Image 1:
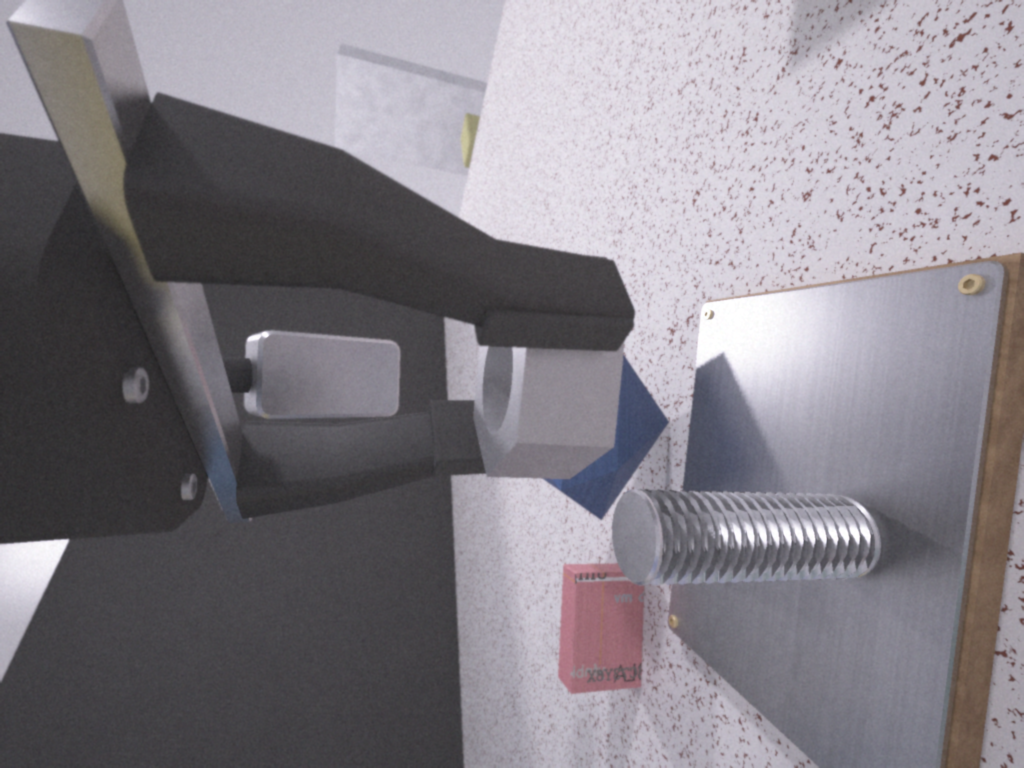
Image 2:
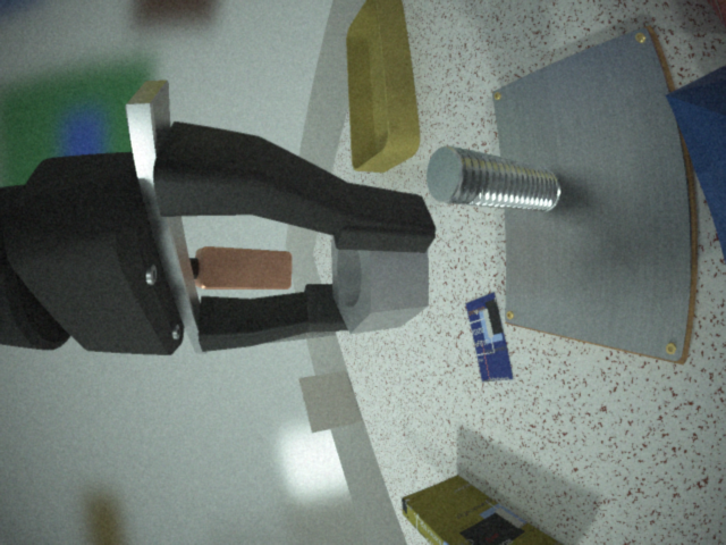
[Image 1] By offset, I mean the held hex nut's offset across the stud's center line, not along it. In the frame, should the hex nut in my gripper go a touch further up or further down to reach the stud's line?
down
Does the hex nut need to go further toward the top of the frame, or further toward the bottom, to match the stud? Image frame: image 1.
Further toward the bottom
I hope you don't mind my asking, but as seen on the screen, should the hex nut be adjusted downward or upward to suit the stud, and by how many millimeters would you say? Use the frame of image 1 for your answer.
Downward, 35 mm
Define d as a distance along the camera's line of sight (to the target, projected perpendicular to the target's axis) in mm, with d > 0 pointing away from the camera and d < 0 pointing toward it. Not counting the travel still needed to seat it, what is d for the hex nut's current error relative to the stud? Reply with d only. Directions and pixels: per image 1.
-9
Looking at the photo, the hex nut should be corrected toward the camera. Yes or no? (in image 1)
No
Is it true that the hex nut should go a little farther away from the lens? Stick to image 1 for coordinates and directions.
Yes
